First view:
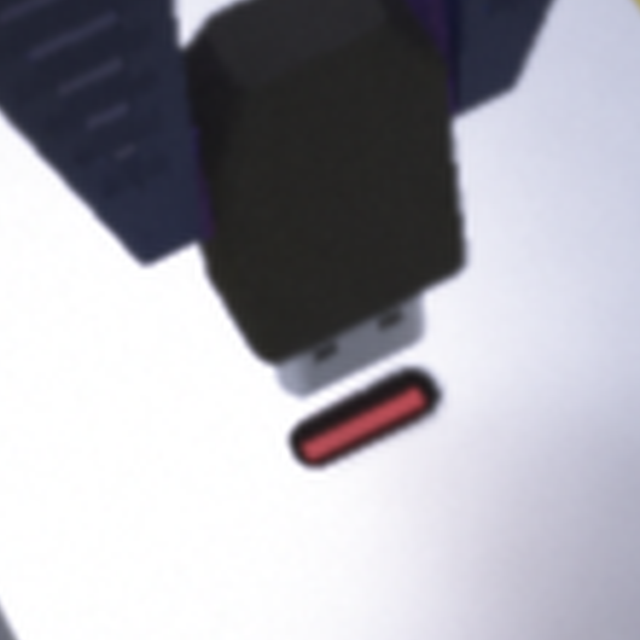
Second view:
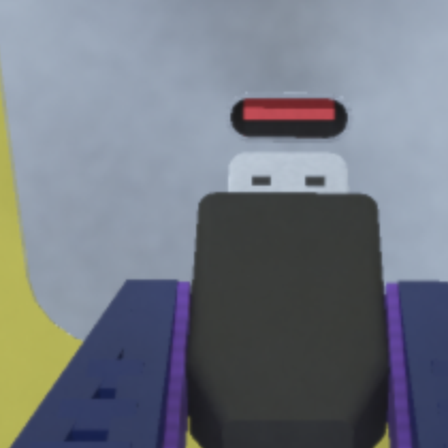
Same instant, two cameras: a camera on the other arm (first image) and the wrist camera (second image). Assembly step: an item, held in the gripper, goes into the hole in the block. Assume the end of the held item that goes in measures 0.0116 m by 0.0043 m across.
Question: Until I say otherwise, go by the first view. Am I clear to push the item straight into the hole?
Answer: Yes. It's lined up and straight, so push it straight in.
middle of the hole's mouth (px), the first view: [363, 418]
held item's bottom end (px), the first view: [350, 351]
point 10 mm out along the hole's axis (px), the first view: [351, 349]
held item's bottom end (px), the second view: [288, 169]
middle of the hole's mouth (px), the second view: [289, 118]
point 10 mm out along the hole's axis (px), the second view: [288, 171]
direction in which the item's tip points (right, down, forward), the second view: [-0.03, -0.67, 0.74]
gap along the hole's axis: 9.8 mm
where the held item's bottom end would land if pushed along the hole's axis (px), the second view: [288, 117]
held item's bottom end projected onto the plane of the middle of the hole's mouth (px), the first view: [362, 419]
